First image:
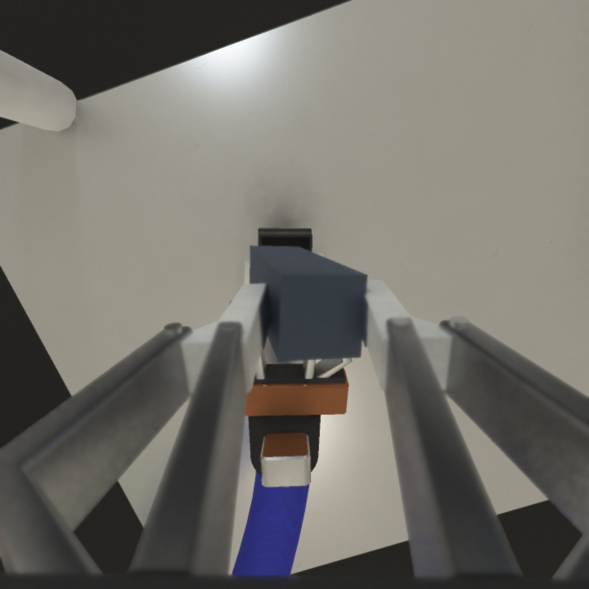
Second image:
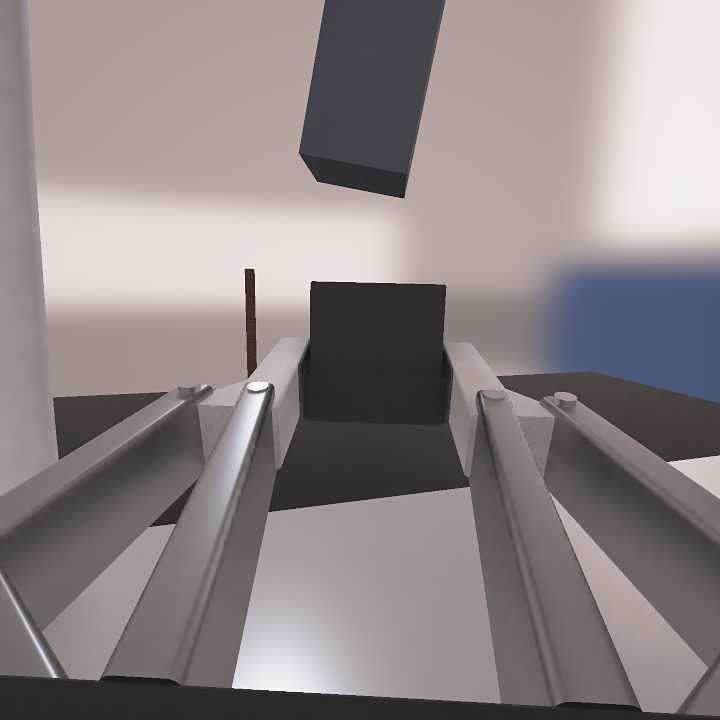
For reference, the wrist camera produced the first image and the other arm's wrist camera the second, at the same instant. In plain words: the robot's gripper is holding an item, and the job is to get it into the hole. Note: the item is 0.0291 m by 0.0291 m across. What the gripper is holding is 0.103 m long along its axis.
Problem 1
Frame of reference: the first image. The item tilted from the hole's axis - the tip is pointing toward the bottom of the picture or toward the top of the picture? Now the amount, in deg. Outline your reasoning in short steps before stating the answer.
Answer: Tip at (274, 270)
50 mm back along its center line: (290, 286)
If it were straight, that would be at (272, 290)
The difference has a component of 2.9 px toward the top of the picture
At about 2.09 px/mm, that's 2.9 / 2.09 = 1.4 mm
Its rear end leans asin(1.4 / 50) = 2° that way, so its tip points toward the bottom of the picture
=> 2° down

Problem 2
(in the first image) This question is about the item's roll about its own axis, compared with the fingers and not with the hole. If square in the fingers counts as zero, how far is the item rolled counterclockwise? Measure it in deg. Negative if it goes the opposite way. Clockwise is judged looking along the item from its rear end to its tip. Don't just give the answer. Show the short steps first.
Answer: Across its tip, its midline runs from (273, 294) to (274, 246)
Square in the fingers, that would run from (275, 294) to (272, 246)
So it's rolled about 5° clockwise
=> -5

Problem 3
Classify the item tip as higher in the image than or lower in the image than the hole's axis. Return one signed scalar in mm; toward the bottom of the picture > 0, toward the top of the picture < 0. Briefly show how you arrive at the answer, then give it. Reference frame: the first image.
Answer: Tip at (274, 270), hole at (285, 261)
Gap along the axis ≈ 30.1 mm
Pushed straight in, it lands at (274, 262)
Its miss has a component of 0.8 px toward the bottom of the picture
Scale that way ≈ 1.46 px/mm
Offset = 0.8 / 1.46 = 0.5 mm
=> 0.5

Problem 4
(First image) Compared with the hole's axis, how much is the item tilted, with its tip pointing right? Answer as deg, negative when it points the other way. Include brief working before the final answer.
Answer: Tip at (274, 270)
50 mm back along its center line: (290, 286)
If it were straight, that would be at (272, 290)
The difference has a component of 18.6 px right
At about 2.15 px/mm, that's 18.6 / 2.15 = 8.7 mm
Its rear end leans asin(8.7 / 50) = 10° that way, so its tip points left
=> -10

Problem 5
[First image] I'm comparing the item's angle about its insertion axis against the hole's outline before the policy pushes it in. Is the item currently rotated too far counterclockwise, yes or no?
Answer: No.

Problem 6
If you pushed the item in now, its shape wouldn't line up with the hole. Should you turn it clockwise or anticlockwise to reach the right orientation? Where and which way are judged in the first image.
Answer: Turn it anticlockwise.
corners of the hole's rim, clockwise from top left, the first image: (260, 236), (310, 236), (309, 285), (261, 285)
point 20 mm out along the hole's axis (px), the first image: (285, 266)
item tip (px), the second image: (356, 178)
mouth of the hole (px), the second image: (378, 282)
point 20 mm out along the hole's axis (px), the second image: (380, 214)
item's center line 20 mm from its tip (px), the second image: (370, 106)
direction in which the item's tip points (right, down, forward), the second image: [-0.20, 0.97, 0.15]
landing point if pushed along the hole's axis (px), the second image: (354, 282)
